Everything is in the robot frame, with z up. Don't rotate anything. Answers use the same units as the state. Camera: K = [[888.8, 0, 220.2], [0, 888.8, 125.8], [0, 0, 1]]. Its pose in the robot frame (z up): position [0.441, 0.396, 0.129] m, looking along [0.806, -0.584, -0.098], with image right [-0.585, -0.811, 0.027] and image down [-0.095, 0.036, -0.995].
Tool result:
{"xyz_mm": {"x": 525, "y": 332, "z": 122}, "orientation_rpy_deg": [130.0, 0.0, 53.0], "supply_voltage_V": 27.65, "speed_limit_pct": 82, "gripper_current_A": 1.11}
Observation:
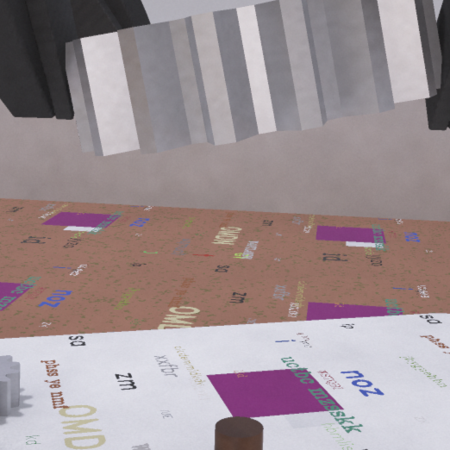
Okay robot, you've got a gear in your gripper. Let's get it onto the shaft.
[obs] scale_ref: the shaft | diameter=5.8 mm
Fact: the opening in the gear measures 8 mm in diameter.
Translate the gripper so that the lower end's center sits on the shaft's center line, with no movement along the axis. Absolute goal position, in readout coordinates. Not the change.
{"x": 526, "y": 333, "z": 122}

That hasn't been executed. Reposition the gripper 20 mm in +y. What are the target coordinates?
{"x": 525, "y": 352, "z": 122}
